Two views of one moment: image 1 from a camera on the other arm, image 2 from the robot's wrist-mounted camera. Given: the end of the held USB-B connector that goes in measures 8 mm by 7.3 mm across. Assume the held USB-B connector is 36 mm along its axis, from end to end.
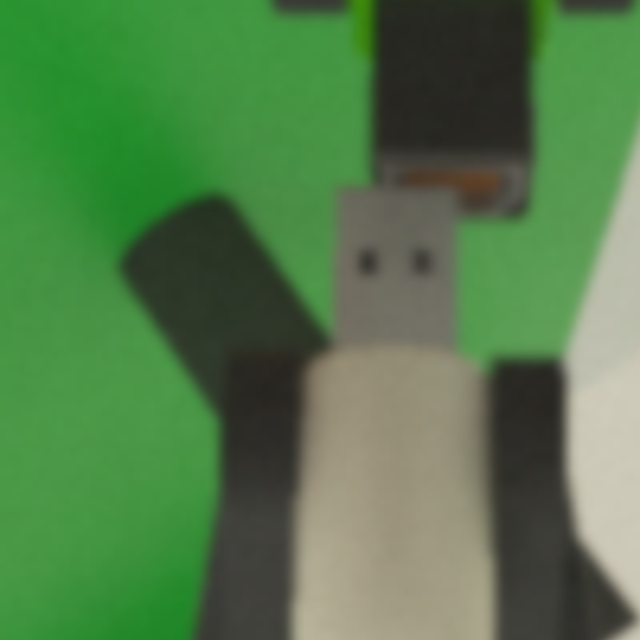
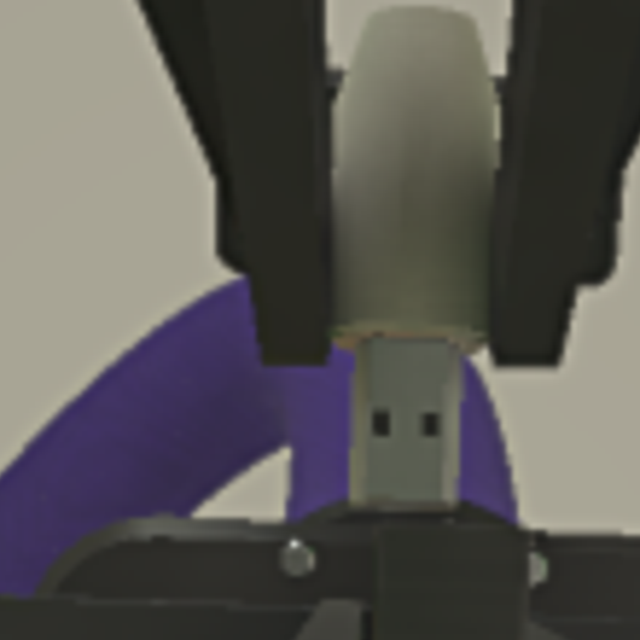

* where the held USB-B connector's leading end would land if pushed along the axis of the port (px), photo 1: (397, 192)
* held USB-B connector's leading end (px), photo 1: (396, 208)
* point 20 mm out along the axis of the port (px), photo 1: (452, 476)
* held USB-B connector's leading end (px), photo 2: (402, 507)
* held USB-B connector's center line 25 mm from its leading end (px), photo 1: (394, 568)
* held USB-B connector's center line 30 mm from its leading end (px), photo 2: (417, 103)
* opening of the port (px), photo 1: (451, 191)
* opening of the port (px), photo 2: (452, 525)
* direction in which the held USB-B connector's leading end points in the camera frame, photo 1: [0.00, -0.93, 0.37]
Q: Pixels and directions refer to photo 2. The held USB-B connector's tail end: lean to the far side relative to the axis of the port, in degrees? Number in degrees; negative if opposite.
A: 2
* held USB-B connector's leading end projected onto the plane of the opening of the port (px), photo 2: (401, 523)
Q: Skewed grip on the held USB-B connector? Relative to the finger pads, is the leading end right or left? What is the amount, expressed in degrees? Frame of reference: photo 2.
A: left, 1°
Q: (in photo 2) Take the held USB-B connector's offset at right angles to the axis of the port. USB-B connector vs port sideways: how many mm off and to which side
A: 3.7 mm, left
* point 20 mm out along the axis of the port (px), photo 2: (462, 254)
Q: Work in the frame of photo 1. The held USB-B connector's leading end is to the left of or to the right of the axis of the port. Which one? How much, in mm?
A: left, 3.7 mm
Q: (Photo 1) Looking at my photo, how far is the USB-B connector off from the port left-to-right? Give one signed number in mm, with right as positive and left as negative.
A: -3.7 mm
